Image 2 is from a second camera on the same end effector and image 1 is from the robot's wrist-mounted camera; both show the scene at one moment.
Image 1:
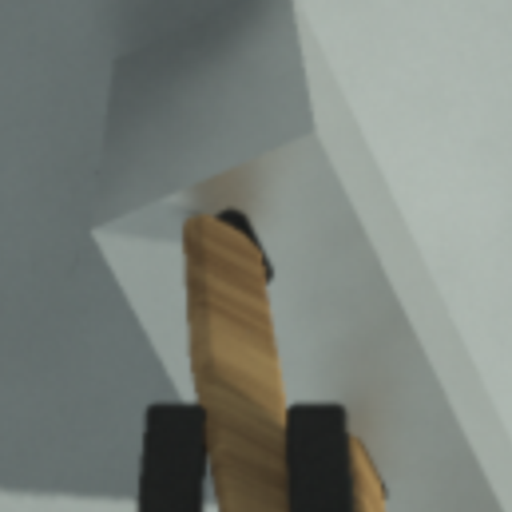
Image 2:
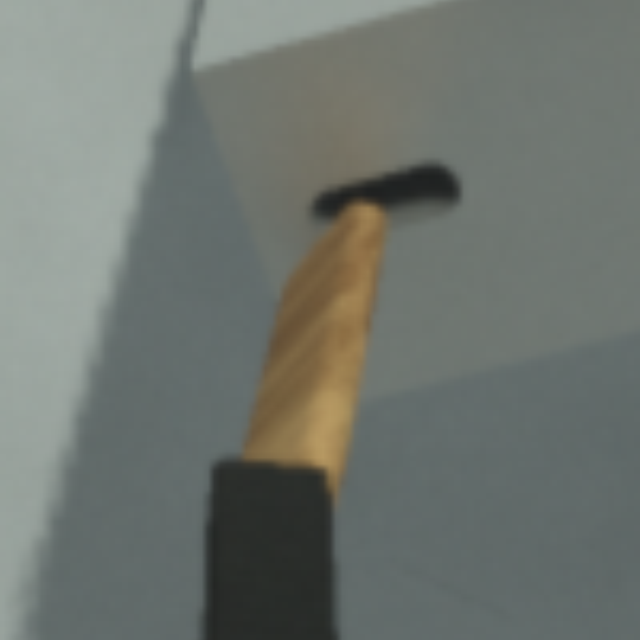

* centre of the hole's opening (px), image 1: x=243, y=249
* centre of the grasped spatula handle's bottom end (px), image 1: x=220, y=229
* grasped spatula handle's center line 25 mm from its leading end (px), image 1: x=230, y=320
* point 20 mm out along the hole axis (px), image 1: x=248, y=332
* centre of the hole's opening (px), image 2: x=384, y=202
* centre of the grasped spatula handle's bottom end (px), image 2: x=340, y=234
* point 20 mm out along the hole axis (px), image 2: x=381, y=335
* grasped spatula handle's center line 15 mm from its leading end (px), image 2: x=320, y=325
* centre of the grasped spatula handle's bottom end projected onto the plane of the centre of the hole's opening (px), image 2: x=340, y=231
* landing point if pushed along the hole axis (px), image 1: x=220, y=227

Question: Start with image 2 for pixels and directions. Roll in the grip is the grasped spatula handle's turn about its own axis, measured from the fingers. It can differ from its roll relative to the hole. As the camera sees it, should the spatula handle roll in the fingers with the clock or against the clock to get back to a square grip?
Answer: against the clock

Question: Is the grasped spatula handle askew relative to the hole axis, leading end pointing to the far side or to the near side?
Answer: far side

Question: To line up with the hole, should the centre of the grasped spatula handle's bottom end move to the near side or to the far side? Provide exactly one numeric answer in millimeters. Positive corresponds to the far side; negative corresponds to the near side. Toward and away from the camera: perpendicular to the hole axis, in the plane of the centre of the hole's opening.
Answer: -2.9

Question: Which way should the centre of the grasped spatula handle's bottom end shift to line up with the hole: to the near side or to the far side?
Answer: near side

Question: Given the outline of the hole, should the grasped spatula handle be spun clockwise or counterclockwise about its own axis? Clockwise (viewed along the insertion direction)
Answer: clockwise

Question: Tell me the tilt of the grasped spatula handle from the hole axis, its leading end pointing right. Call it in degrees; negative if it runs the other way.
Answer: +4.1

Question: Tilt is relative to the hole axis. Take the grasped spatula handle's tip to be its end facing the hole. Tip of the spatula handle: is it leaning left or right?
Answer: Right.

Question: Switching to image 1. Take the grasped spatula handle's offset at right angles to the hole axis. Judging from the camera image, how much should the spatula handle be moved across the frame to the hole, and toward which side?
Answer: 3.0 mm toward the right

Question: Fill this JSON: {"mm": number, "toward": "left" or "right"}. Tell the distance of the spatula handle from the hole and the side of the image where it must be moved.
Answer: {"mm": 3.0, "toward": "right"}

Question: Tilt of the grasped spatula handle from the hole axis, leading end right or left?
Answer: left

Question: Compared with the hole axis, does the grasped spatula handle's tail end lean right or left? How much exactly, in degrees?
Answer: 2.1 degrees right
